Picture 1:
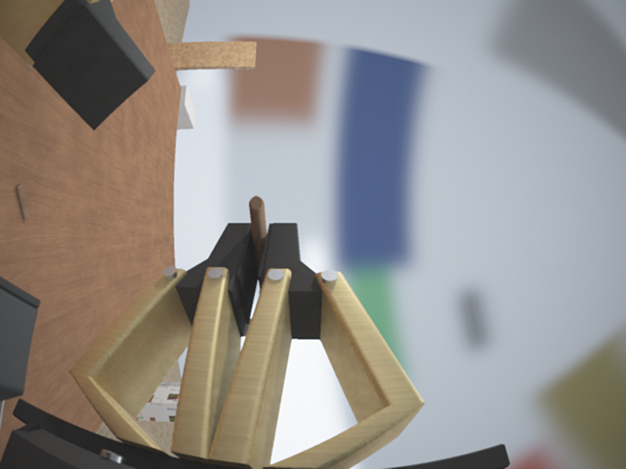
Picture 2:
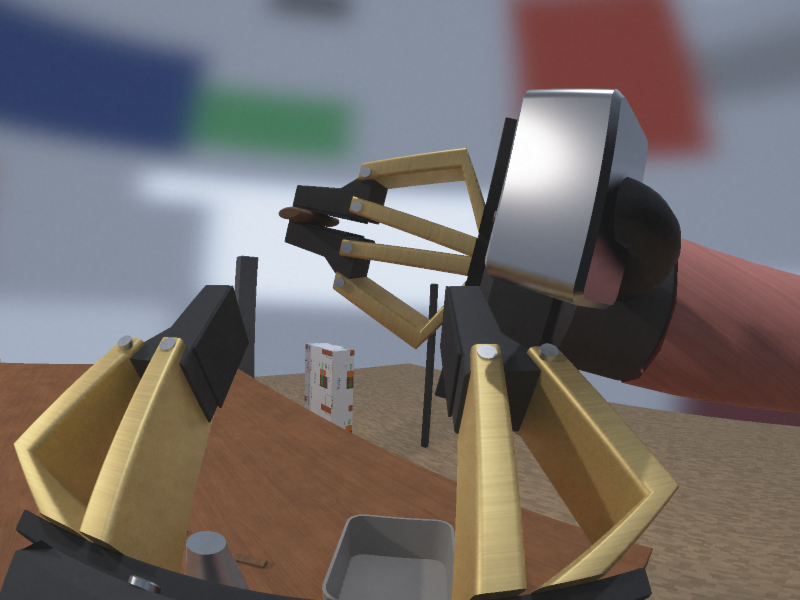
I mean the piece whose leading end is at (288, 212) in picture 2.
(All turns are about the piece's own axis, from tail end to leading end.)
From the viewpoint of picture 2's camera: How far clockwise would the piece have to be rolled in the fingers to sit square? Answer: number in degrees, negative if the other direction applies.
12.7
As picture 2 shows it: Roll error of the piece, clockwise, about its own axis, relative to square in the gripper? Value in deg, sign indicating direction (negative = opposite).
-12.7
